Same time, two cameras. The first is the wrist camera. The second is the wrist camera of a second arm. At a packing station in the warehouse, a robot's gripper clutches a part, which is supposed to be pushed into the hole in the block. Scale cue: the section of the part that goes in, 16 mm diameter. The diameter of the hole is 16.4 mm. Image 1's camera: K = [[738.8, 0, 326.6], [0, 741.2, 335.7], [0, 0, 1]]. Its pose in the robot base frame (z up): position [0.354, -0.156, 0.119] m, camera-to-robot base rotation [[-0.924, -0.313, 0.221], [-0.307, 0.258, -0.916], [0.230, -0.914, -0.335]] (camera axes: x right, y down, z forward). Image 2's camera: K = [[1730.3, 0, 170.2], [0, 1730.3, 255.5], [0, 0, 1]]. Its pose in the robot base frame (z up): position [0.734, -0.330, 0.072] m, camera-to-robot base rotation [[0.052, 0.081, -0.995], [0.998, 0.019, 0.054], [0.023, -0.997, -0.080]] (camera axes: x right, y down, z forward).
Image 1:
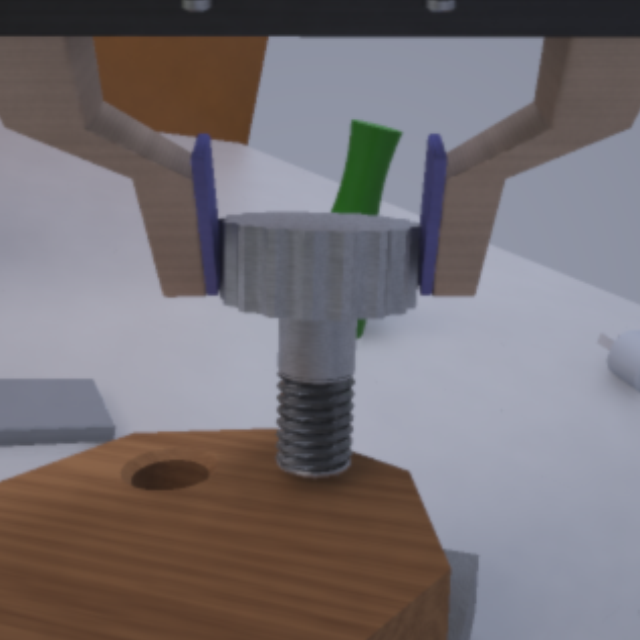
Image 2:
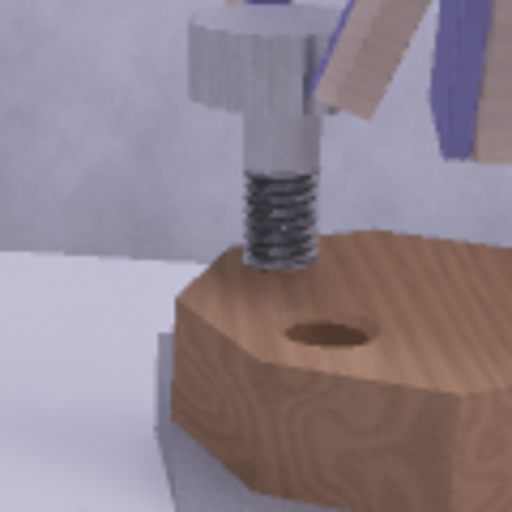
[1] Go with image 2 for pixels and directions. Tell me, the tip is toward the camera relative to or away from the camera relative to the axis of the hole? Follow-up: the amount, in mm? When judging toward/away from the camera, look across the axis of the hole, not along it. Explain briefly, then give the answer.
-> Image 2: tip at x=279, y=261, hole at x=326, y=327
Image 1: tip at x=313, y=463, hole at x=169, y=467
Let g be the gap along the axis, d the offset away from image 2's camera, and s the offset to the right in image 2
s ≈ -10.1 mm
In image 2 it looks 12.9 mm out along the axis: 0.94 g + 0.35 d + 0.01 s = 12.9
In image 1 it looks 29.2 mm across the axis (right is positive): 0.78 d - 0.63 s = 29.2
Solving: g = 2.9 mm, d = 29.3 mm
=> away, 29.3 mm

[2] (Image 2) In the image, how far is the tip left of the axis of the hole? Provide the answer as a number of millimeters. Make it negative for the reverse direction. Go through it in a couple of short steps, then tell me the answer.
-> Tip at x=279, y=261, hole at x=326, y=327
Gap along the axis ≈ 2.9 mm
Pushed straight in, it lands at x=279, y=274
Its miss has a component of 51.1 px left
Scale that way ≈ 5.08 px/mm
Offset = 51.1 / 5.08 = 10.1 mm
=> 10.1
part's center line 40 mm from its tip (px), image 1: x=319, y=272
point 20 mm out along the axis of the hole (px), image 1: x=164, y=379
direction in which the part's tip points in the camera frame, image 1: [-0.03, 0.97, 0.25]
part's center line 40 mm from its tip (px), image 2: x=283, y=68
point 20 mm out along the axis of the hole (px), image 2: x=333, y=227
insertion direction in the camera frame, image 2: [-0.04, 0.95, 0.32]
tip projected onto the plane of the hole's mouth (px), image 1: x=313, y=475

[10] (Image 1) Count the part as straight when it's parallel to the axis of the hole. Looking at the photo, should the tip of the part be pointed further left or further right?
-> It should be pointed further right.

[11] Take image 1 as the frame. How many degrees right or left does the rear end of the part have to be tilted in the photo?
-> 2° left.
